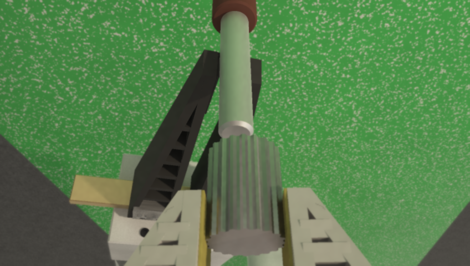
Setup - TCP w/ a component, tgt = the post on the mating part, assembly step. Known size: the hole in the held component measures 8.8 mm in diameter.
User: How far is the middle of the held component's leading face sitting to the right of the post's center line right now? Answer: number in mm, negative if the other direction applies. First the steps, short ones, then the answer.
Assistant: Leading end at (243, 153), post at (236, 134)
Gap along the axis ≈ 5.8 mm
Pushed straight on, it lands at (243, 133)
Its miss has a component of 7.3 px to the right
Scale that way ≈ 4.18 px/mm
Offset = 7.3 / 4.18 = 1.7 mm
So: +1.7
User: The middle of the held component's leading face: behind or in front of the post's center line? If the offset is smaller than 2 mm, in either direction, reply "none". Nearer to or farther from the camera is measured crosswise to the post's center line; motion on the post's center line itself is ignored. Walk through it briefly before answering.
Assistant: Leading end at (243, 153), post at (236, 134)
Gap along the axis ≈ 5.8 mm
Pushed straight on, it lands at (243, 133)
Its miss has a component of 0.6 px toward the viewer
Scale that way ≈ 2.5 px/mm
Offset = 0.6 / 2.5 = 0.2 mm
So: none
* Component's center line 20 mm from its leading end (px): (245, 238)
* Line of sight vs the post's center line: 53 degrees
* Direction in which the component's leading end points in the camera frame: [-0.01, -0.82, 0.57]
